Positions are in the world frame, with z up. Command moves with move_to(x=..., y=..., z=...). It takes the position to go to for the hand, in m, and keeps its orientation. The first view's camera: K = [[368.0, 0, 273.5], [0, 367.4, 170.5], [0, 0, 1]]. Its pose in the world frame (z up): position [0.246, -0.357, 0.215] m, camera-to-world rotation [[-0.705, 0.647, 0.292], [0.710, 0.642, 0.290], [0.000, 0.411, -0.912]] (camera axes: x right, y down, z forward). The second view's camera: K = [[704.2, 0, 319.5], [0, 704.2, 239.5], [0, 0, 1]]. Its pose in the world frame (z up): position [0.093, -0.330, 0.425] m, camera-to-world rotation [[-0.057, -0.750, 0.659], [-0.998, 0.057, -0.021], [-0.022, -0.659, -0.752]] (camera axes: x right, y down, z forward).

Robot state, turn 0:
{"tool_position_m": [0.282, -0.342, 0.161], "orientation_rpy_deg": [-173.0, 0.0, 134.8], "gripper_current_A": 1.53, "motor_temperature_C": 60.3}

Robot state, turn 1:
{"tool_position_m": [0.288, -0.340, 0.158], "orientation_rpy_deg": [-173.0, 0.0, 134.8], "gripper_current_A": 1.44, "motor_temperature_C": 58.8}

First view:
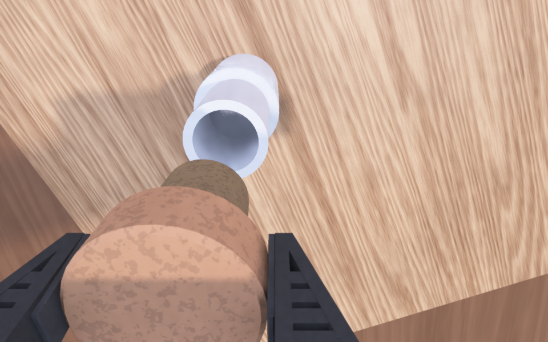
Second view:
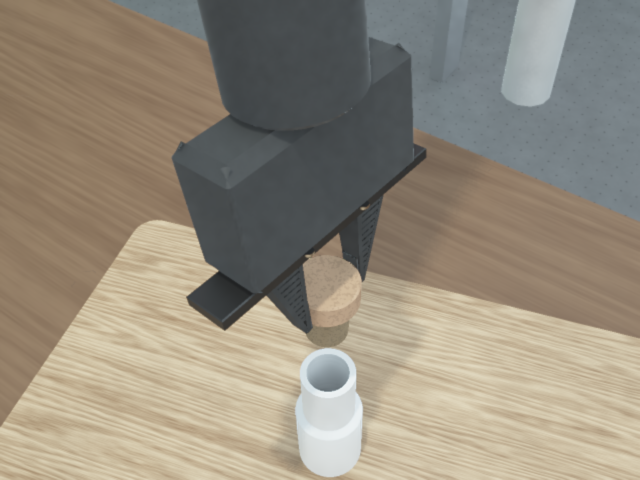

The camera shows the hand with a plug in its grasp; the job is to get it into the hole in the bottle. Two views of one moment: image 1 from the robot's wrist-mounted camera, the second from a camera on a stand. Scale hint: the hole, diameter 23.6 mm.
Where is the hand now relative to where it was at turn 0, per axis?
[0.006, 0.002, -0.003]
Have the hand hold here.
move_to(x=0.288, y=-0.340, z=0.158)
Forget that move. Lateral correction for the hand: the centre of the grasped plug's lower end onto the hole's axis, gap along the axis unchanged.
move_to(x=0.288, y=-0.340, z=0.158)
